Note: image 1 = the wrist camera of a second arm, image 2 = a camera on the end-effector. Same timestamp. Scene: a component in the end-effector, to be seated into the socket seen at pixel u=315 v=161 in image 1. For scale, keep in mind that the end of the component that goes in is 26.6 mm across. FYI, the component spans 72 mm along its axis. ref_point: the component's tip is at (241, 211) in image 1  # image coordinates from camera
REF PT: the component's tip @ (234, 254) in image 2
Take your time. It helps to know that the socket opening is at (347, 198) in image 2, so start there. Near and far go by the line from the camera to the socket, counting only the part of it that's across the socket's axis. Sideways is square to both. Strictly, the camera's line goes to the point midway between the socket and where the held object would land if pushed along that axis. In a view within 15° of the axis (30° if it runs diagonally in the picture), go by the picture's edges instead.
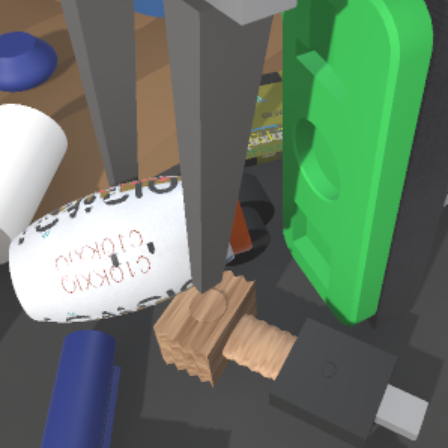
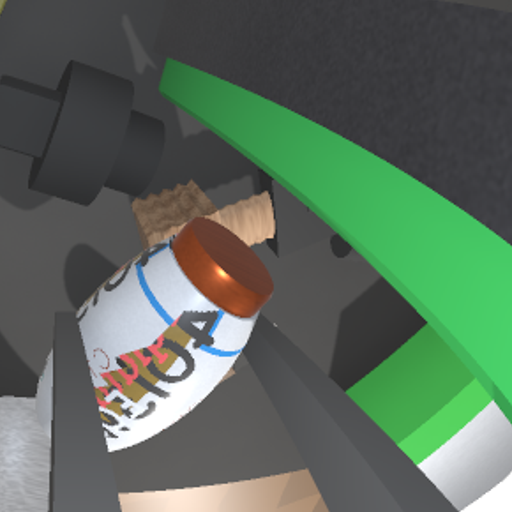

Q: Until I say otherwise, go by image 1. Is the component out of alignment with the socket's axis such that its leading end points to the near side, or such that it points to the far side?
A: near side
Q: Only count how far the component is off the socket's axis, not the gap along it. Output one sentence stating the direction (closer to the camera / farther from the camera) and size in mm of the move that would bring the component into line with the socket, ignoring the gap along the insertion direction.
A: Move it 18.8 mm closer to the camera.
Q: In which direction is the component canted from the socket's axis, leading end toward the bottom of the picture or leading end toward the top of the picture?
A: down
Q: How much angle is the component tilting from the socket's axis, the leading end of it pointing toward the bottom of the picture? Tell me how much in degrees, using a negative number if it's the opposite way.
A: 5.8
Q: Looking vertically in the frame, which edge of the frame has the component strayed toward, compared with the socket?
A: The bottom edge
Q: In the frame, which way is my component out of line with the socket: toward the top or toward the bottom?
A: bottom
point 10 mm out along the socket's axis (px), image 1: (288, 172)
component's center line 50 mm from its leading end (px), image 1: (96, 257)
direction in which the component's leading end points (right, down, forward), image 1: [0.95, -0.29, 0.13]
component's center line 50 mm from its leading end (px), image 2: (114, 378)
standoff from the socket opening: 24.3 mm
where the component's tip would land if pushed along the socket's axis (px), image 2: (275, 155)
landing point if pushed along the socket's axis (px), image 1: (302, 184)
